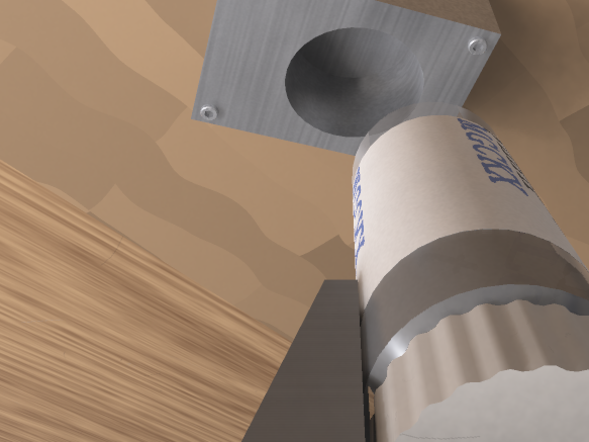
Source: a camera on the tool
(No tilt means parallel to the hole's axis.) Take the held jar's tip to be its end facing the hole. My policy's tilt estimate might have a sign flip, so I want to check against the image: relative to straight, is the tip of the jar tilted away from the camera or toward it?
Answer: The tip is tilted away from the camera.

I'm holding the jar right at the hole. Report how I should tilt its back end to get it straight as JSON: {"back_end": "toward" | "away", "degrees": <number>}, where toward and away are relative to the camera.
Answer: {"back_end": "away", "degrees": 21.7}

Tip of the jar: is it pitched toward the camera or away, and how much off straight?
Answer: Away, 21.7°

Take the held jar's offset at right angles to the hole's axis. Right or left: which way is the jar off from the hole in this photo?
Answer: It's off to the right.

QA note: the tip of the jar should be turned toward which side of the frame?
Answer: Right
